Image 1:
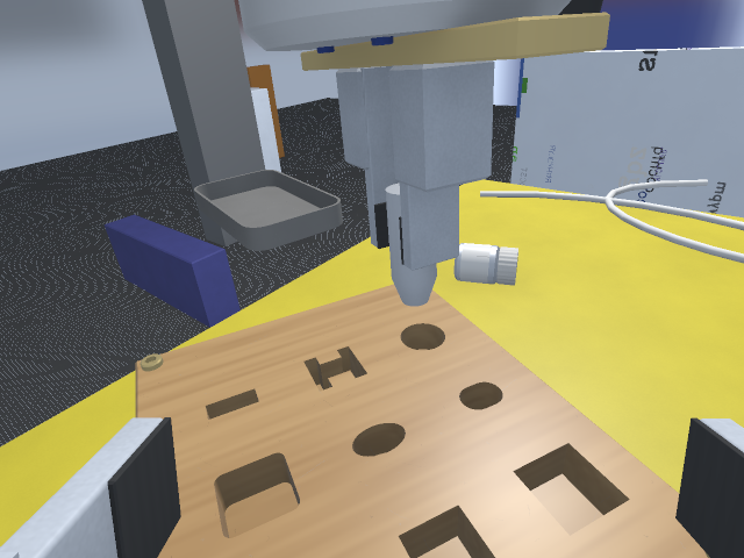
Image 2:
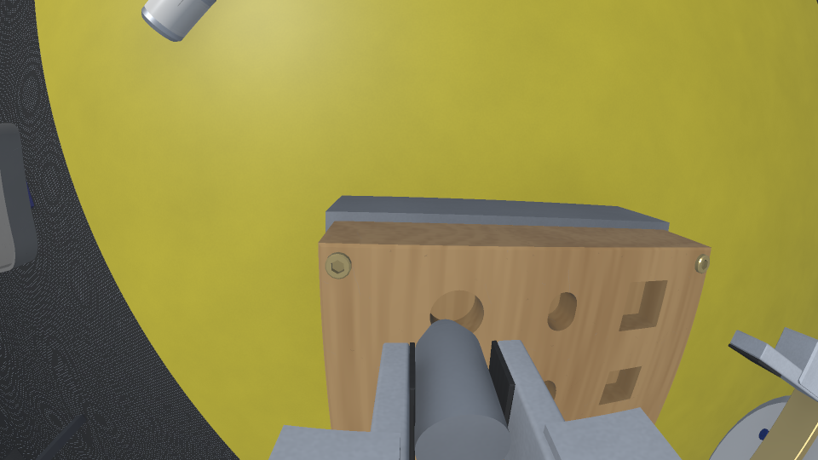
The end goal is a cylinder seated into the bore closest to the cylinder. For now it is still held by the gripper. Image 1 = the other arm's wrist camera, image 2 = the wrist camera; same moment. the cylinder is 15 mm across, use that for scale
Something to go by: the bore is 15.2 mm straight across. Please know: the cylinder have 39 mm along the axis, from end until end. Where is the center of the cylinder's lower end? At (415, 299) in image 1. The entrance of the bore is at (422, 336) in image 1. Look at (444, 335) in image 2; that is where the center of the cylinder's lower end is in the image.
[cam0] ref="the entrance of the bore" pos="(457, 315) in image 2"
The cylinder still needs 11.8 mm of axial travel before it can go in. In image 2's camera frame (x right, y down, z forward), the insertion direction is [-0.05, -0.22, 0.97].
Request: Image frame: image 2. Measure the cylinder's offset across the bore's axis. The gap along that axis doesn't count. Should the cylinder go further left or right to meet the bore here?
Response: right
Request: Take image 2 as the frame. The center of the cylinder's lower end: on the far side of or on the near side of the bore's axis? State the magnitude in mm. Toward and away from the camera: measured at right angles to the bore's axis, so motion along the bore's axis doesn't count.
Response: 2.1 mm to the near side
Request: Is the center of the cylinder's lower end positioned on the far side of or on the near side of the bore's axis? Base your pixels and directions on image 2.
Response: near side
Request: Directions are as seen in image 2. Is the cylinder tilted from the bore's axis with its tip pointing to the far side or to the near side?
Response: far side
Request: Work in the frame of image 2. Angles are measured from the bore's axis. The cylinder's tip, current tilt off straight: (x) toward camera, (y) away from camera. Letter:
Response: y
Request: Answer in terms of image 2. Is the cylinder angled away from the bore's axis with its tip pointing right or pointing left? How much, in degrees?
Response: 3° right
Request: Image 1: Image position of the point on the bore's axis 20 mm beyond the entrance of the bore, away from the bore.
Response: (421, 285)
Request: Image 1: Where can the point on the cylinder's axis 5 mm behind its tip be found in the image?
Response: (414, 286)
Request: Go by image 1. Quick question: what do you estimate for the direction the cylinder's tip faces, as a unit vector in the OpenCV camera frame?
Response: [0.08, 0.90, 0.43]
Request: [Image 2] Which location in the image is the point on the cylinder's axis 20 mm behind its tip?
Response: (452, 382)
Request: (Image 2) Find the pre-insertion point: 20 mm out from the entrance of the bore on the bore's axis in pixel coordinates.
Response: (471, 353)
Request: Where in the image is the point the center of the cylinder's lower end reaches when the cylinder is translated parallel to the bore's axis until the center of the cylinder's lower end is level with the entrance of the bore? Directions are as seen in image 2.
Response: (438, 314)
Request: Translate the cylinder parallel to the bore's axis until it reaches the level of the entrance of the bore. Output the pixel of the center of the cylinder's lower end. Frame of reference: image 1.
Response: (415, 328)
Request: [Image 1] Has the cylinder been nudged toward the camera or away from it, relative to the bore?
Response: Away from it
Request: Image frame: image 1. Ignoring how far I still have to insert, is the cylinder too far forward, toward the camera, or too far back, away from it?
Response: It's too far back.
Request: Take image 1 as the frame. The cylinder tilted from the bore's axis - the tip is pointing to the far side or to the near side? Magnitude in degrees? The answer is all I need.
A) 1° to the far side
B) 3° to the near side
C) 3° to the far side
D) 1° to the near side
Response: B
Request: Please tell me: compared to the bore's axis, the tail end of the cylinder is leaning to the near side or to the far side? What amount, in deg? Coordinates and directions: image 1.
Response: 3° to the far side
